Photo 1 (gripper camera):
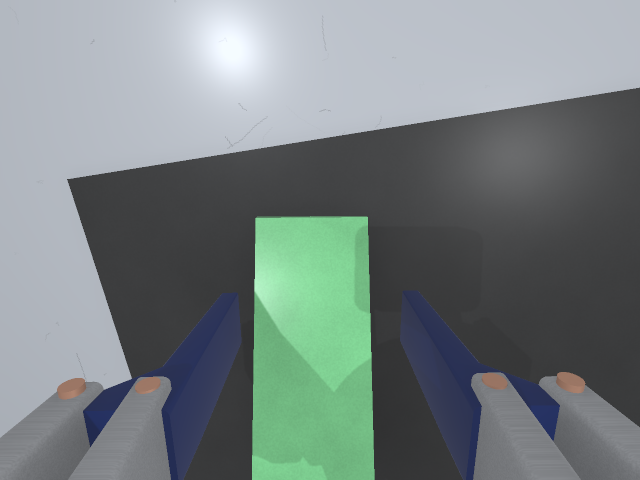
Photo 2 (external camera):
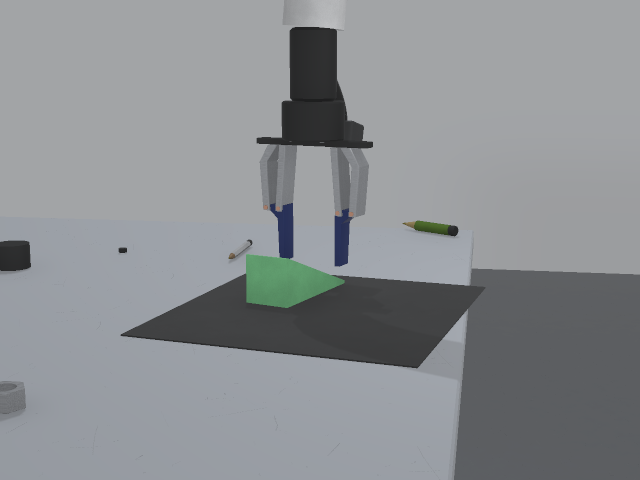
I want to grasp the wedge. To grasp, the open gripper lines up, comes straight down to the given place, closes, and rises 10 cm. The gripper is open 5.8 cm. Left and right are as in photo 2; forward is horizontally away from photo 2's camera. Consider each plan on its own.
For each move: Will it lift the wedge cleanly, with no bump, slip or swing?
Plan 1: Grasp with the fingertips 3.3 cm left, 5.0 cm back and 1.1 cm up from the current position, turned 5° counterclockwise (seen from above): Yes
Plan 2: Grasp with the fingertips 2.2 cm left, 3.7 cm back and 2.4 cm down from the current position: Yes
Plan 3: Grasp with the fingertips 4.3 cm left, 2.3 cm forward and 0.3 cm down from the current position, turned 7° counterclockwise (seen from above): No
